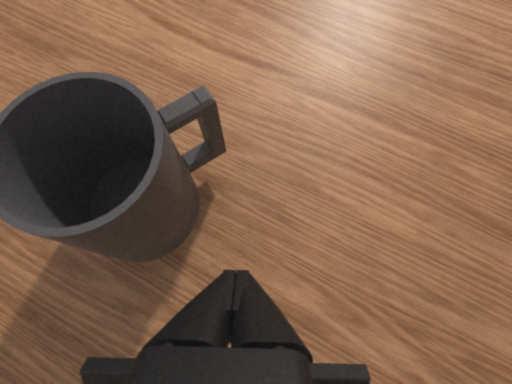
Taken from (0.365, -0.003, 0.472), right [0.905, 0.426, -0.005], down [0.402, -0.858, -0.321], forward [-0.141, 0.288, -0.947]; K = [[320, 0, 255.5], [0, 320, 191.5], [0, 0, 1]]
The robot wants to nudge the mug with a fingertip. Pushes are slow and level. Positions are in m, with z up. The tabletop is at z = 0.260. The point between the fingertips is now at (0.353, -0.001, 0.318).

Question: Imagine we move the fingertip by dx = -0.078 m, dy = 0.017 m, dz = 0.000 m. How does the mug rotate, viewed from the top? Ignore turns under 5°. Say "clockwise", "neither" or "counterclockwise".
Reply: clockwise

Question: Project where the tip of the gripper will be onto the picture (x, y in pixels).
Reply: (114, 185)

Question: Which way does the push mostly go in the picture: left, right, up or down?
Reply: left

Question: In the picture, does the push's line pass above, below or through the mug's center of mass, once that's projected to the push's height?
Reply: Below it

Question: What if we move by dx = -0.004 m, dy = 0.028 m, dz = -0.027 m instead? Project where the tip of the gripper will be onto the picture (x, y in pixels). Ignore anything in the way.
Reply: (255, 238)
